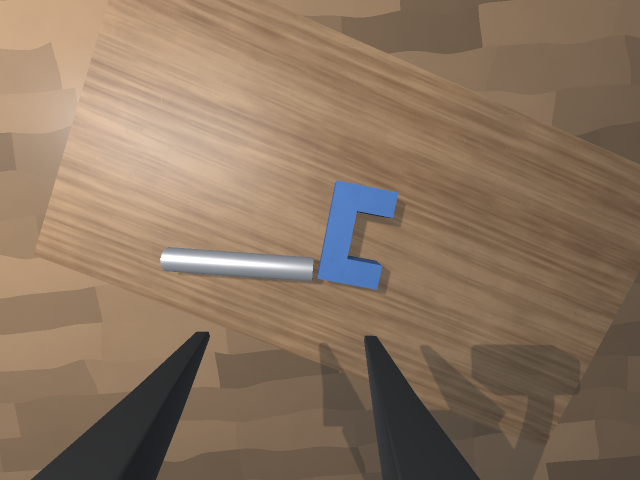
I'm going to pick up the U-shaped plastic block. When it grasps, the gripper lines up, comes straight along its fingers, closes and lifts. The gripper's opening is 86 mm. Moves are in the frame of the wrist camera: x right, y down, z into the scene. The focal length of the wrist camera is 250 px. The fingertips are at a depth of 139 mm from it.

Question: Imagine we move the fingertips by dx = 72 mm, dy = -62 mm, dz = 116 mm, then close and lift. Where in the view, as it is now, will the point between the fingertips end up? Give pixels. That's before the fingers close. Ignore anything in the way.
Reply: (372, 231)

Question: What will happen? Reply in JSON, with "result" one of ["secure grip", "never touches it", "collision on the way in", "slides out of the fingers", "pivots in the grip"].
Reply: {"result": "collision on the way in"}

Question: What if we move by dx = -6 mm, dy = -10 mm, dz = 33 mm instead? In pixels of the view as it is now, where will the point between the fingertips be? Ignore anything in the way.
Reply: (284, 302)

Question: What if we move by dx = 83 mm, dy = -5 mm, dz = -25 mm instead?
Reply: (460, 345)
